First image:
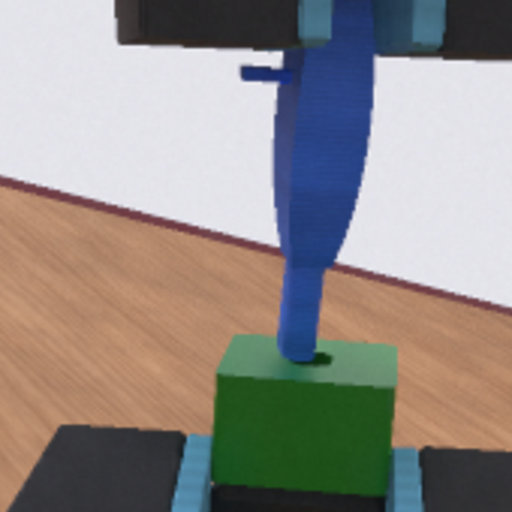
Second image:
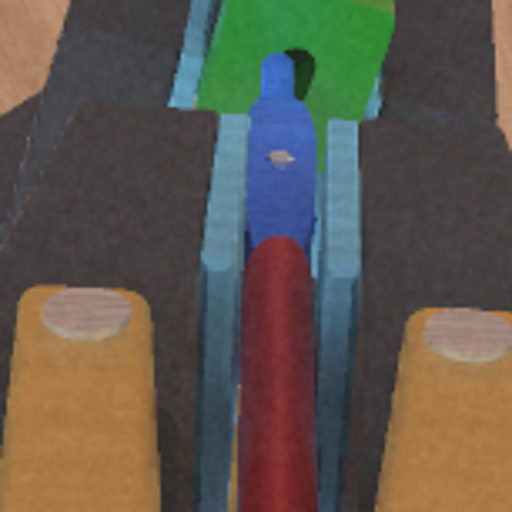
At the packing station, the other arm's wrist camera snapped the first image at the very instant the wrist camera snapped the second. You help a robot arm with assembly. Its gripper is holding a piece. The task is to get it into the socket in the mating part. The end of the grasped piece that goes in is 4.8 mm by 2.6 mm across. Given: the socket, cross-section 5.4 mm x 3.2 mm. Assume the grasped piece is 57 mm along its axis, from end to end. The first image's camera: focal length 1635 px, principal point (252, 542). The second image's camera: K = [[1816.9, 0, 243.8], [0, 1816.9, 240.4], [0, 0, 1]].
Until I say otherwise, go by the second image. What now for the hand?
Swing the piece's rear end 5° toward the camera, pivoting on its tip. Twist it 14° clockwise, as seen from its rear end. Move the piece 1.2 mm right. Then slide it straight in.

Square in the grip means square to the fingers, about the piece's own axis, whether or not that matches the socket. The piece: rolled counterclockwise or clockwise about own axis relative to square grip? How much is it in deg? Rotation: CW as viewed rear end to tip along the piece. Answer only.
0°
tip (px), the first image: (295, 351)
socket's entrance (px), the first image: (310, 358)
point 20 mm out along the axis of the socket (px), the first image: (330, 84)
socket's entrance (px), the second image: (292, 78)
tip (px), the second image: (277, 77)
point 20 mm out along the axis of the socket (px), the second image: (287, 201)
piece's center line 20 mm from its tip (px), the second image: (277, 223)
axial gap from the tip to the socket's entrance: 0.4 mm
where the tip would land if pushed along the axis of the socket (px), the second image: (277, 74)
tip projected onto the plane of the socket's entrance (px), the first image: (294, 357)

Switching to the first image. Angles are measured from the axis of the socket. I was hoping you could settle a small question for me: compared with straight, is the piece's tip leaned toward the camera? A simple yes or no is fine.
No

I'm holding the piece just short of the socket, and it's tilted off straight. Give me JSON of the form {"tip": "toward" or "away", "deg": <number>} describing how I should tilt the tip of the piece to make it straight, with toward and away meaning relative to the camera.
{"tip": "toward", "deg": 5}

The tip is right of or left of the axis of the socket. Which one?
left

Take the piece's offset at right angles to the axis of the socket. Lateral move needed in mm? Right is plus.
1.2 mm
